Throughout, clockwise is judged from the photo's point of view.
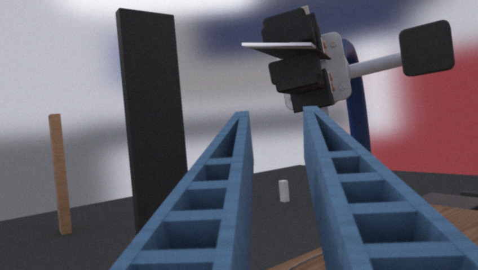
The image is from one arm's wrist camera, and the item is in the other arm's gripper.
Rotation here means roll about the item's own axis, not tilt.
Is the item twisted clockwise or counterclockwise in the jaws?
Clockwise

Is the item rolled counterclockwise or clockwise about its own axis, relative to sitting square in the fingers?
Clockwise
